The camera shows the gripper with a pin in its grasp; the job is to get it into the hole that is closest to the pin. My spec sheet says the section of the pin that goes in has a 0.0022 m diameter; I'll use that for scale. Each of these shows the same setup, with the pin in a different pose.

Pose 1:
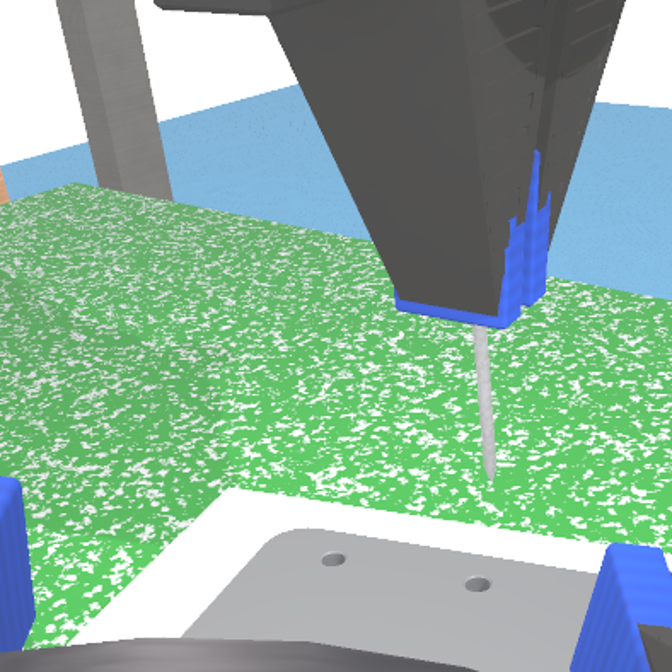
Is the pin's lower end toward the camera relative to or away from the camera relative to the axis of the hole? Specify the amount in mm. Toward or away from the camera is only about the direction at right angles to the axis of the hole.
Toward, 2.2 mm
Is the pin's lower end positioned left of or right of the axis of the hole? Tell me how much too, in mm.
Right, 3.0 mm
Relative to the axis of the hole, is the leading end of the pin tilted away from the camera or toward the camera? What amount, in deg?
Away, 6 degrees

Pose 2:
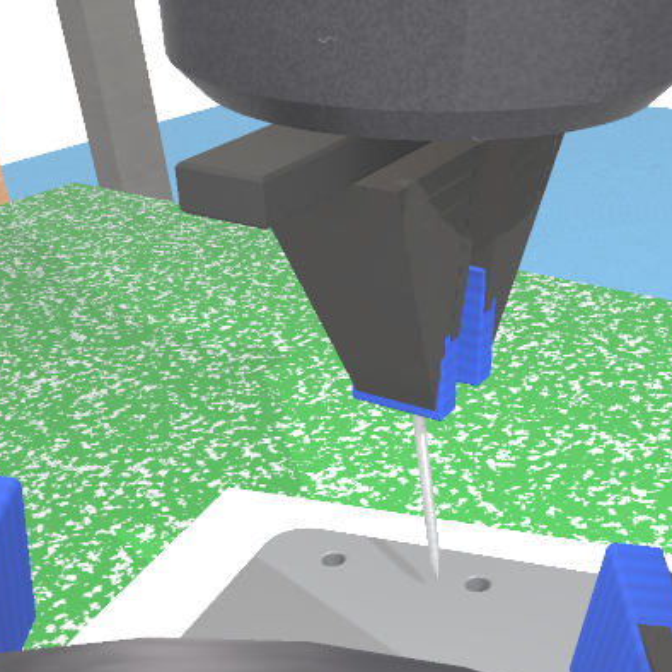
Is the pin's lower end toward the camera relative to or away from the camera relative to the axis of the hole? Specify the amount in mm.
Toward, 1.8 mm
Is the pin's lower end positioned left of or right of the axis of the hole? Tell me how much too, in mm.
Left, 7.4 mm
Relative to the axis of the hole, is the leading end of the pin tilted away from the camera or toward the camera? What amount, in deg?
Toward, 31 degrees

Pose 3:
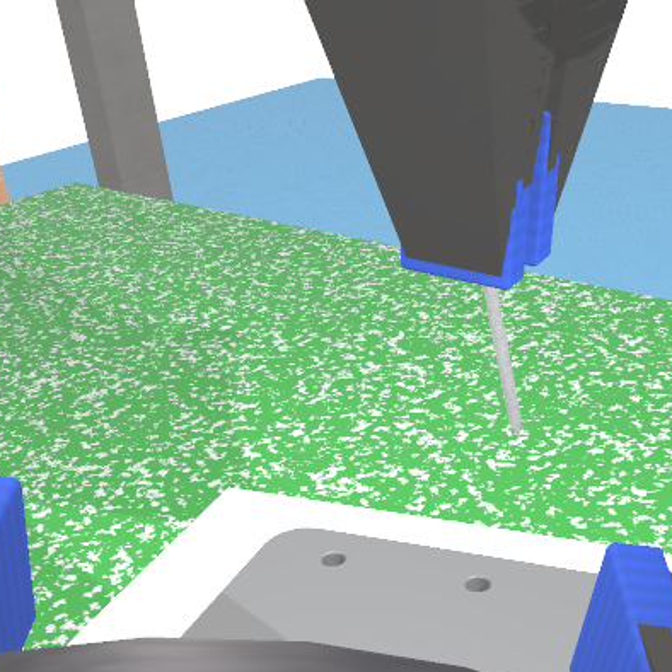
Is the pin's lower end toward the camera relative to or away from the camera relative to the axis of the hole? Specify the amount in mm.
Away, 6.5 mm
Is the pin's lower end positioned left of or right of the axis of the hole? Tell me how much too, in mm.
Right, 7.8 mm
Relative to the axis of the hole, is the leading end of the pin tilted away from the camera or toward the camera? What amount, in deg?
Away, 5 degrees

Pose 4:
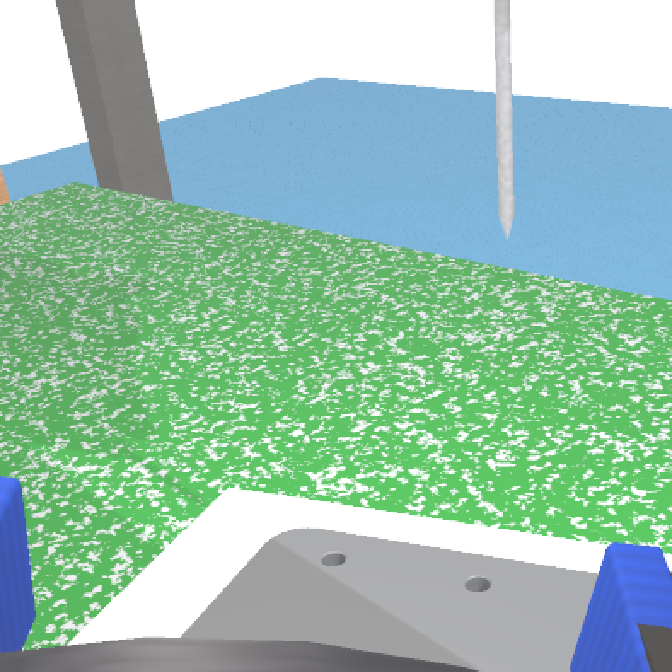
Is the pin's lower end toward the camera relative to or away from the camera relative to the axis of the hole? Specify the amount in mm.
Toward, 3.5 mm
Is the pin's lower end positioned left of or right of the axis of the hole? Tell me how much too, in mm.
Right, 6.1 mm
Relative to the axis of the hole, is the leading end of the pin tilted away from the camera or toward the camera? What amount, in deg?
Toward, 4 degrees

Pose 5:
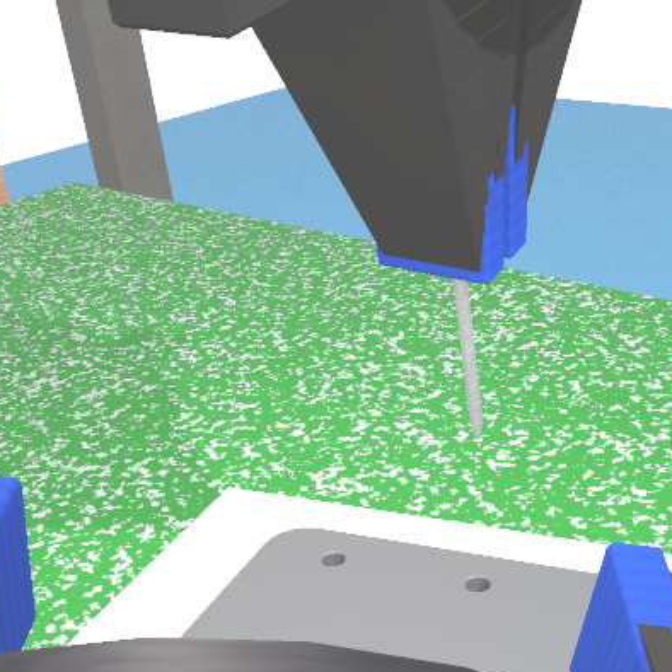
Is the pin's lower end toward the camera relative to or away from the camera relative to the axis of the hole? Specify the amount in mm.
Away, 1.4 mm
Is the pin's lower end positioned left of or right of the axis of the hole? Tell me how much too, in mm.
Right, 1.0 mm
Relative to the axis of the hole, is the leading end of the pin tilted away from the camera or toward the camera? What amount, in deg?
Away, 6 degrees
